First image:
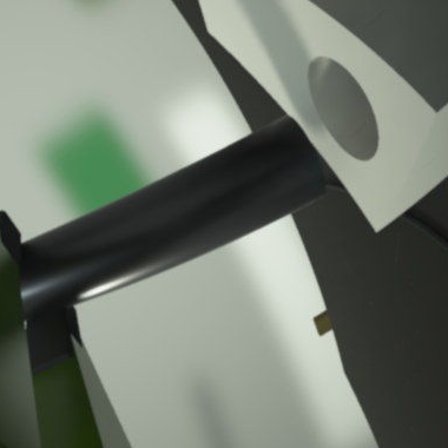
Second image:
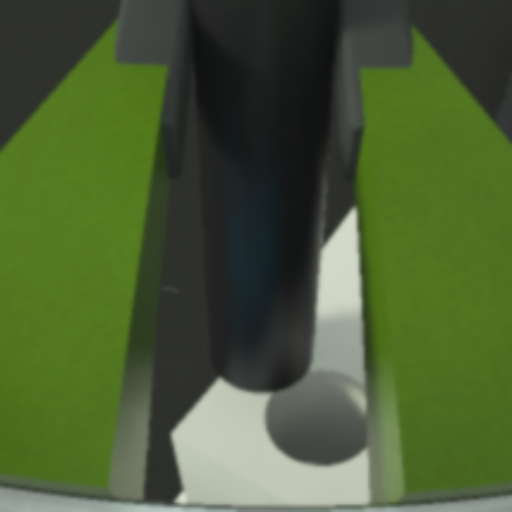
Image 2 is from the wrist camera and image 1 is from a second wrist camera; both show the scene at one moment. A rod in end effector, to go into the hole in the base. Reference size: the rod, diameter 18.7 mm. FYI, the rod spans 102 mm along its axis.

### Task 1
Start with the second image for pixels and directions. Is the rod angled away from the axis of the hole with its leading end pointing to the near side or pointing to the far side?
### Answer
near side
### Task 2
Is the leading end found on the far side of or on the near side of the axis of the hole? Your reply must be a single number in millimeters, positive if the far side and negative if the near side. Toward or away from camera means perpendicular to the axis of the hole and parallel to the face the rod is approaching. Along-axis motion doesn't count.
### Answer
10.1
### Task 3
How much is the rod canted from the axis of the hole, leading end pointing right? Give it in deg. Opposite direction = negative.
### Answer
1
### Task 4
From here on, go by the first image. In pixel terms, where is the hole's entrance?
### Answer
[341, 109]
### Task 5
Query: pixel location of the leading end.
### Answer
[304, 155]
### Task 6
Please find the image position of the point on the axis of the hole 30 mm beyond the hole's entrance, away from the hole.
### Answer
[205, 191]
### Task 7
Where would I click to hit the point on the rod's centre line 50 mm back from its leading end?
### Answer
[99, 252]
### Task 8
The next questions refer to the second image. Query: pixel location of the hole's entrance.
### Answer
[321, 416]
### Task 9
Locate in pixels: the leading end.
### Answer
[261, 352]
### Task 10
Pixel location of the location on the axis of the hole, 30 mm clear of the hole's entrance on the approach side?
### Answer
[334, 339]
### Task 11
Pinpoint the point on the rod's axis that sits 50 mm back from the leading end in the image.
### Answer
[263, 150]
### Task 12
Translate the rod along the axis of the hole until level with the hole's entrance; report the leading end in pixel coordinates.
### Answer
[261, 366]
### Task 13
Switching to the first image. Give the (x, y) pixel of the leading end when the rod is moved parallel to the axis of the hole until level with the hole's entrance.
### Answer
[324, 143]
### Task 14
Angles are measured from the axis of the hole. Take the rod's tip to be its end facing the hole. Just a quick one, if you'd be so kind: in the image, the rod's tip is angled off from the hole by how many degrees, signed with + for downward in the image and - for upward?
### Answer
+3°
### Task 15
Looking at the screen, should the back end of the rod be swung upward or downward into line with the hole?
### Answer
downward
